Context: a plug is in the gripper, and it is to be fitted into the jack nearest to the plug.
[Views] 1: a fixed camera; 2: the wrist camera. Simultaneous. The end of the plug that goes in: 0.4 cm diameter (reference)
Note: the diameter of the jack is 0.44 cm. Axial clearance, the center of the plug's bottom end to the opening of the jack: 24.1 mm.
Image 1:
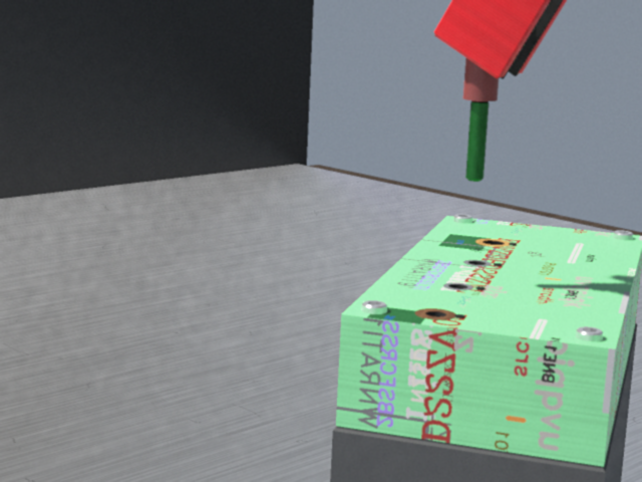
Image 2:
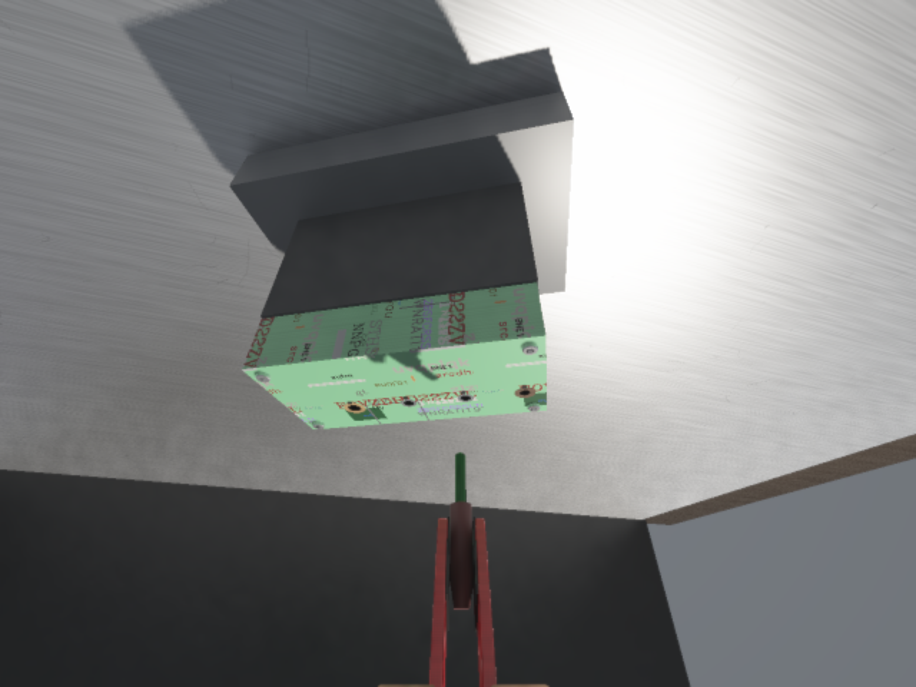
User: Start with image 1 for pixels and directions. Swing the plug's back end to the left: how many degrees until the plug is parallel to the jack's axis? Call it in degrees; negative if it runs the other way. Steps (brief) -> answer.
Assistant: Tip at (474,180)
20 mm back along its center line: (480,90)
If it were straight, that would be at (480,90)
The difference has a component of 0.1 px to the left
At about 4.61 px/mm, that's 0.1 / 4.61 = 0.0 mm
Its back end leans asin(0.0 / 20) = 0° that way
=> 0
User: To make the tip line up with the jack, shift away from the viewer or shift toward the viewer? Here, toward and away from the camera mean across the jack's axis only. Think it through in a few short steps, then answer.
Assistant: Image 1: tip at (474,180), jack at (458,286)
Image 2: tip at (460,453), jack at (465,398)
Let g be the gap along the axis, d the offset away from image 1's camera, and s the offset to the right in image 1
s ≈ 1.9 mm
In image 1 it looks 23.7 mm out along the axis: 0.97 g + 0.25 d = 23.7
In image 2 it looks -2.3 mm across the axis (right is positive): -0.95 d - 0.33 s = -2.3
Solving: g = 24.0 mm, d = 1.8 mm
=> toward
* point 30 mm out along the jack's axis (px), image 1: (467,154)
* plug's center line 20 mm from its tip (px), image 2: (460,510)
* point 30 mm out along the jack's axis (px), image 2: (466,470)
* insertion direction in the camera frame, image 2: [0.00, -0.81, 0.59]
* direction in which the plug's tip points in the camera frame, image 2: [-0.01, -0.81, 0.59]
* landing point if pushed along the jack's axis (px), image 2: (459,396)
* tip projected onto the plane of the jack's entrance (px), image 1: (466,285)
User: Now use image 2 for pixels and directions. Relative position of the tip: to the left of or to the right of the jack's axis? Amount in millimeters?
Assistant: 2.3 mm left
